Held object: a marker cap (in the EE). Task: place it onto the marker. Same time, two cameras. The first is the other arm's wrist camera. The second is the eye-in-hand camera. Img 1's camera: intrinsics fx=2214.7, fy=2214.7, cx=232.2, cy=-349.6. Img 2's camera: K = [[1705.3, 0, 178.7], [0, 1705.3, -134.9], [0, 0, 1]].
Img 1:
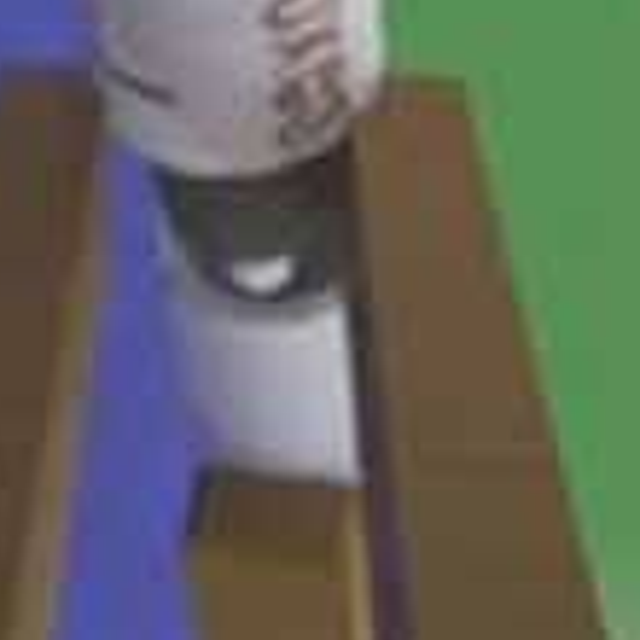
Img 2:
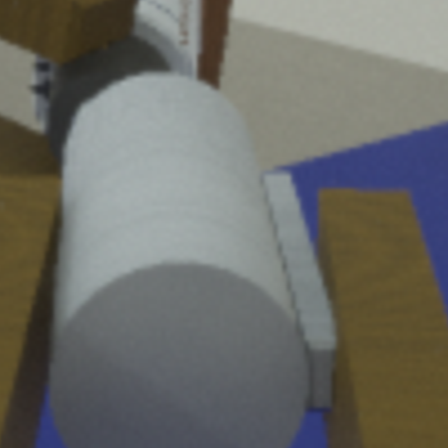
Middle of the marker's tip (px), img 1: x=259, y=264
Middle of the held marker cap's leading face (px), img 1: x=276, y=212
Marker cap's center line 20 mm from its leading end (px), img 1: x=297, y=357
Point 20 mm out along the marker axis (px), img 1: x=278, y=425
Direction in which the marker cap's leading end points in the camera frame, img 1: [-0.09, -0.74, -0.67]
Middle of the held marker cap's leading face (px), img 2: x=159, y=164
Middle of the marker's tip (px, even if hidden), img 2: x=100, y=156
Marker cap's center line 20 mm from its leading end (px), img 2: x=166, y=244
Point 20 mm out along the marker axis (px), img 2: x=85, y=235
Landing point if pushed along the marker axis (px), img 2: x=160, y=157
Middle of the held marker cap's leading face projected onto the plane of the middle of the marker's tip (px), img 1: x=275, y=196
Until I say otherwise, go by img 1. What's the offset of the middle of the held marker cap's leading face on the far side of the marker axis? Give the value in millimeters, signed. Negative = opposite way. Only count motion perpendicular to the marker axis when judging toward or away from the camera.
+5.6
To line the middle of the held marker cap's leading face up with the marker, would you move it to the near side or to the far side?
Near side
